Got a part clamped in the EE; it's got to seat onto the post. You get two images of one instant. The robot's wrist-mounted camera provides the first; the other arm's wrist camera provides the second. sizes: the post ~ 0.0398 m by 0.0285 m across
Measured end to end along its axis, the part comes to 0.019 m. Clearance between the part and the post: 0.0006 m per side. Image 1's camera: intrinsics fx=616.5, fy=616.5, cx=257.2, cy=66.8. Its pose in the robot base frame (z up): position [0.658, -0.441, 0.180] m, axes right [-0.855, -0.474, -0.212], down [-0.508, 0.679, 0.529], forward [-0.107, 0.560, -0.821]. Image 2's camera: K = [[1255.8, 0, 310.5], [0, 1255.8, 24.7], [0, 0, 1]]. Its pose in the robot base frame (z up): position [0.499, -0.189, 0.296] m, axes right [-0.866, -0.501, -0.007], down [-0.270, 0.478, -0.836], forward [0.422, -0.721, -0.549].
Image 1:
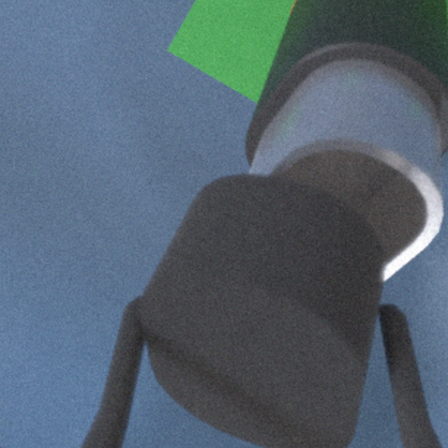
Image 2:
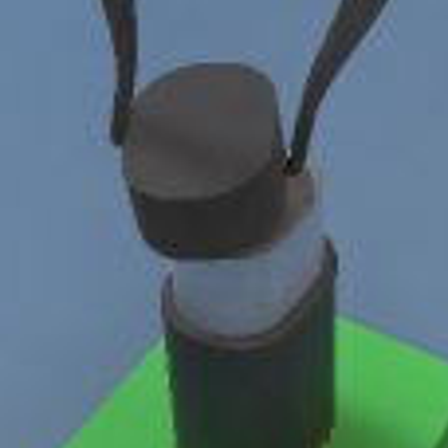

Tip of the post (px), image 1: (330, 227)
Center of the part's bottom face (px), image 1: (283, 269)
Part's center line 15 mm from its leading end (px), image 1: (255, 352)
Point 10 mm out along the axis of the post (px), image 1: (323, 274)
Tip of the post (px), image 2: (246, 199)
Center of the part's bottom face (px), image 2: (214, 188)
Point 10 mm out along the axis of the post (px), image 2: (245, 165)
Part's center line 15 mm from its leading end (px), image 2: (203, 138)
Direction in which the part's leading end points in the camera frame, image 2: [0.11, 0.80, 0.59]
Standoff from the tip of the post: 6.8 mm
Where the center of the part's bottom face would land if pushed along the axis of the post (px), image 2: (215, 212)
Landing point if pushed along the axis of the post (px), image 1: (290, 238)
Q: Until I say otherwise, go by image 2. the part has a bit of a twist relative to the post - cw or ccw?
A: ccw
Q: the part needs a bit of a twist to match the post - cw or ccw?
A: cw
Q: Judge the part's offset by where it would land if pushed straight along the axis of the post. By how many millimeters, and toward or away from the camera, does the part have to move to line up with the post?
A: 3.5 mm away from the camera.
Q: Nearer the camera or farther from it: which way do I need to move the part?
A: Farther from it.
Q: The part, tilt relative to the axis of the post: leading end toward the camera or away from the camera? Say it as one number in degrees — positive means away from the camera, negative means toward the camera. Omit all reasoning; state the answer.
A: 2.8
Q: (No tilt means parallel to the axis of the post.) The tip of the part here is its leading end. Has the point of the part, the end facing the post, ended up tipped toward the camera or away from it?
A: Away from it
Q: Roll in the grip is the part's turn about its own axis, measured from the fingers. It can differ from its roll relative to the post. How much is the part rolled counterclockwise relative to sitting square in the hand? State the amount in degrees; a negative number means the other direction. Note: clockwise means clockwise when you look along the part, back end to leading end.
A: 1.3
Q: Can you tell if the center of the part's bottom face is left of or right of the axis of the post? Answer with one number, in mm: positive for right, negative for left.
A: -7.2
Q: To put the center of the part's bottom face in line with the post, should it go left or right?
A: Right
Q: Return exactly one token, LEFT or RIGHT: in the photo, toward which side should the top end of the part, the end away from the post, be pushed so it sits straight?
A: RIGHT
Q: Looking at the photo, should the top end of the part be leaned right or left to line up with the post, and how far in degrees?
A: Right, 6.5°
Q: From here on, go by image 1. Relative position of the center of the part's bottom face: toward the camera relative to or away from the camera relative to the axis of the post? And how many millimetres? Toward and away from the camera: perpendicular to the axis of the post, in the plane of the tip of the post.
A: Away, 4.8 mm
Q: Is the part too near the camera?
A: No
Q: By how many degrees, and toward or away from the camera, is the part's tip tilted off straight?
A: 4.0 degrees, toward the camera.
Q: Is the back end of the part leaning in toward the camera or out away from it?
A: away
